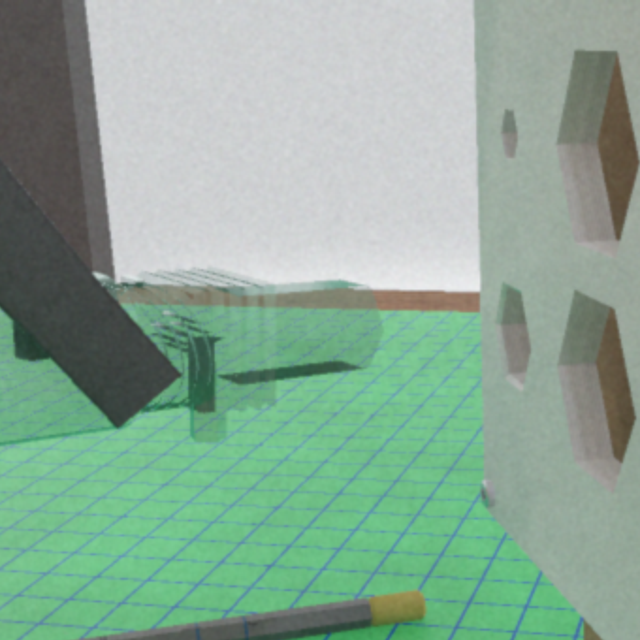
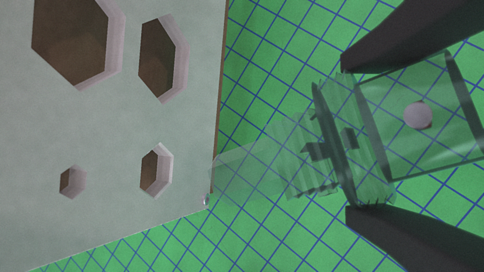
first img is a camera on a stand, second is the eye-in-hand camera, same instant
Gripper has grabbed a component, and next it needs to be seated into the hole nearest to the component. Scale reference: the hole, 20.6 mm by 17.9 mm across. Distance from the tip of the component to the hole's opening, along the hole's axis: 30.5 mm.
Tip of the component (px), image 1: (357, 323)
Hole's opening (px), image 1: (512, 336)
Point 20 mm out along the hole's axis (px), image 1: (412, 345)
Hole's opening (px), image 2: (157, 171)
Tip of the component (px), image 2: (222, 181)
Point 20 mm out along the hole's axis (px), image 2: (203, 178)
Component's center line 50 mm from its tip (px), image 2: (374, 132)
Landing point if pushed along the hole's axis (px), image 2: (149, 169)
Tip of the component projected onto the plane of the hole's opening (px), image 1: (513, 310)
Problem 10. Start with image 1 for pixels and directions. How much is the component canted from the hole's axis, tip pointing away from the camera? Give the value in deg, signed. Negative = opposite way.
24
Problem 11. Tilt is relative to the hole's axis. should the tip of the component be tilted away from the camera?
no
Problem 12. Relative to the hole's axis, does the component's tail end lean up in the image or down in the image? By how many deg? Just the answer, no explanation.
Down, 1°
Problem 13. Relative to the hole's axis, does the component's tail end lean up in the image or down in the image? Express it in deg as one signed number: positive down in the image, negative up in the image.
1
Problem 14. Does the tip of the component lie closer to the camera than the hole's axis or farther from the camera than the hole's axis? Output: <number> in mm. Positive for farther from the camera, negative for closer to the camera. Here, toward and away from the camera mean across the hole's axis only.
-2.3
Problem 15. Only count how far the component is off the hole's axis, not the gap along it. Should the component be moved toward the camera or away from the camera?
away from the camera
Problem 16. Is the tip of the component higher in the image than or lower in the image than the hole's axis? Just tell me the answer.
Higher
